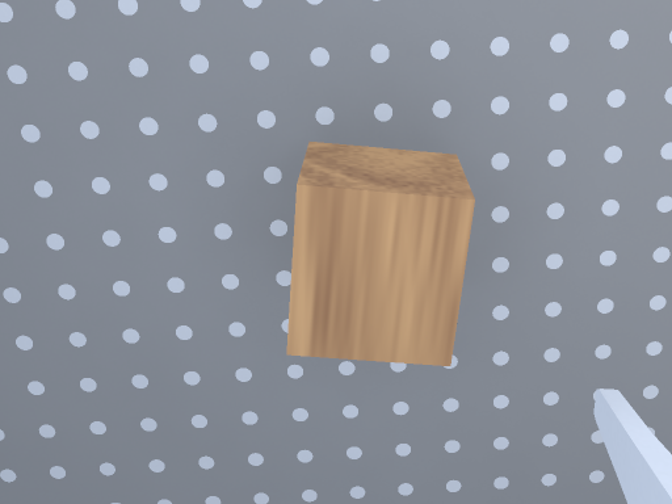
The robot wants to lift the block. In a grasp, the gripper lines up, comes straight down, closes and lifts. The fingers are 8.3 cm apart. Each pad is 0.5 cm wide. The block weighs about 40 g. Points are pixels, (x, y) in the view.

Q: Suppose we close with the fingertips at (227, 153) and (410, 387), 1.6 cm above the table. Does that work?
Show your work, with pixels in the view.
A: Way in: clear.
The fingers overlap it by 2.1 cm from their tips.
They meet a corner or a slope.
That's too steep for friction to hold.
Answer: No
